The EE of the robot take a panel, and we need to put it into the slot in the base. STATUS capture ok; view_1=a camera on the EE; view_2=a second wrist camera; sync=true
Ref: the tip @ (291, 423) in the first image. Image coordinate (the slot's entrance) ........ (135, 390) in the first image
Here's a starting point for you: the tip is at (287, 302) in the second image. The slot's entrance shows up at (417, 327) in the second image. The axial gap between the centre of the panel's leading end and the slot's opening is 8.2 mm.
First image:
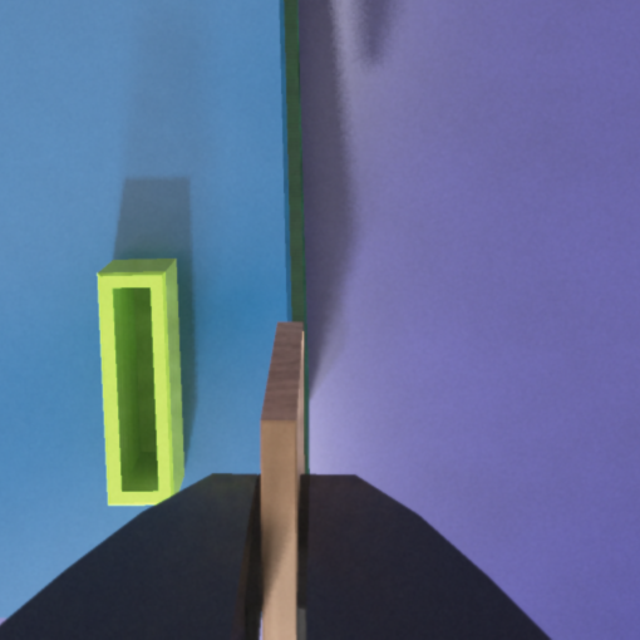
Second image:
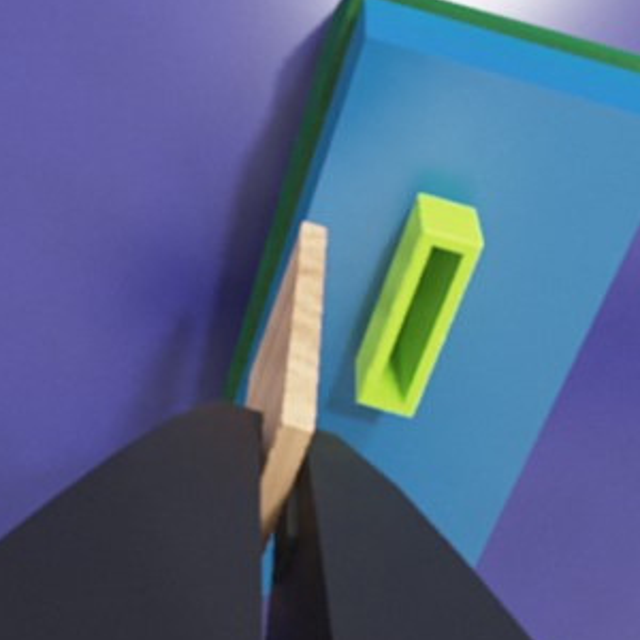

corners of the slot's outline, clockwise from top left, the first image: (112, 287), (150, 287), (159, 491), (121, 491)
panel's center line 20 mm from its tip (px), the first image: (287, 471)
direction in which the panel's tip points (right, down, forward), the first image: [0.07, -0.15, 0.99]
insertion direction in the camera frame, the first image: [0.07, -0.15, 0.99]
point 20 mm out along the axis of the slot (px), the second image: (424, 403)
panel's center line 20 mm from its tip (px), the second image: (277, 379)
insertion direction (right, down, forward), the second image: [0.11, -0.43, 0.90]
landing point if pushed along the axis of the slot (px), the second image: (290, 276)
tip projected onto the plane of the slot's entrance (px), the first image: (292, 407)

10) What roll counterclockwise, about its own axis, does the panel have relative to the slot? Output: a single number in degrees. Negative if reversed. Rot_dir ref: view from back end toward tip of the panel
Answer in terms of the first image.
-1

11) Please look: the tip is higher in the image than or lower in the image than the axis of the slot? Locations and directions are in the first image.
lower

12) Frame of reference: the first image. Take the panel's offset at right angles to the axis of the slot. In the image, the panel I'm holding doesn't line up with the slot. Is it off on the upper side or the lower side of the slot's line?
lower

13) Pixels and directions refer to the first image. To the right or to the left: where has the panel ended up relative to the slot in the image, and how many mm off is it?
To the right, 20 mm

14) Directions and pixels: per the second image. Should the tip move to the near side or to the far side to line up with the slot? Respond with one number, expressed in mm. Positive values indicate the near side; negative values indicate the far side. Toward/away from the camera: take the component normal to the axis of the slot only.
-8

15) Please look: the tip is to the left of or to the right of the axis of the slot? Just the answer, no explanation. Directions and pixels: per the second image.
left
